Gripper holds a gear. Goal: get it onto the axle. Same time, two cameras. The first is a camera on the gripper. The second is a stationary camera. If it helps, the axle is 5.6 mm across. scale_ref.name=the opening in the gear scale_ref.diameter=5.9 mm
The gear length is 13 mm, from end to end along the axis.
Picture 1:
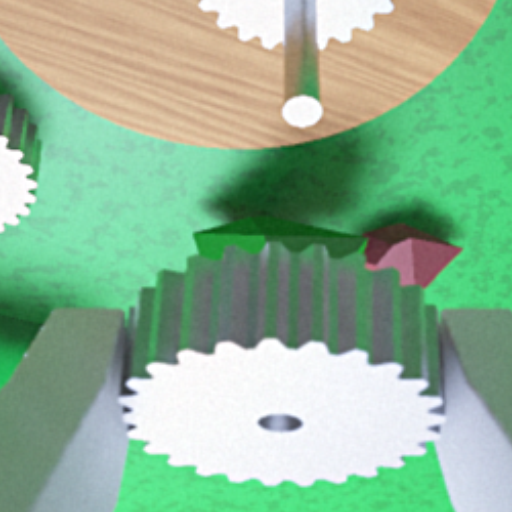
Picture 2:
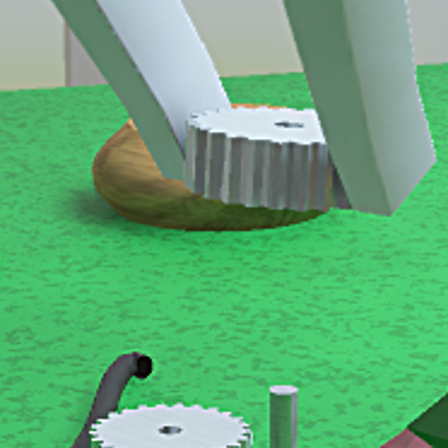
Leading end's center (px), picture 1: [283, 333]
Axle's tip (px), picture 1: [302, 111]
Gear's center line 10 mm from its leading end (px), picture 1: [280, 404]
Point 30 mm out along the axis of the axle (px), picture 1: [305, 272]
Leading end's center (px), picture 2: [285, 188]
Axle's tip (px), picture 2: [283, 389]
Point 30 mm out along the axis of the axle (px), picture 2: [282, 242]
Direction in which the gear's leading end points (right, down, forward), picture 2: [-0.04, 0.99, 0.14]
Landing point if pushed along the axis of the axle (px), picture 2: [287, 396]
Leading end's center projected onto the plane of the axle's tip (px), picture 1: [281, 98]

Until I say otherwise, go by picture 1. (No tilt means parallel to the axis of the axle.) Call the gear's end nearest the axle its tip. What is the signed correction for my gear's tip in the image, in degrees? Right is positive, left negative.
-2°

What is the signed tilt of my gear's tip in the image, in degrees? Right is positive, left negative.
2°

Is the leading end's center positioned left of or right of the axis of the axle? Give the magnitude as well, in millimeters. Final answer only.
Left, 3.0 mm

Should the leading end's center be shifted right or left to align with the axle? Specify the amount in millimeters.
Right, 3.0 mm

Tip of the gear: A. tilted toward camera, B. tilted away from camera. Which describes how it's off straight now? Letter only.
A

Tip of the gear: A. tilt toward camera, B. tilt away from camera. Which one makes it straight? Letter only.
B

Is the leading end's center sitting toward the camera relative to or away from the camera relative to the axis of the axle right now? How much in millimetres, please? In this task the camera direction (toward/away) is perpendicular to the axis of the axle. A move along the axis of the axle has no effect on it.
Toward, 2.8 mm

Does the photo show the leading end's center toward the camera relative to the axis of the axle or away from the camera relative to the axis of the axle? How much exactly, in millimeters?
Toward, 2.8 mm
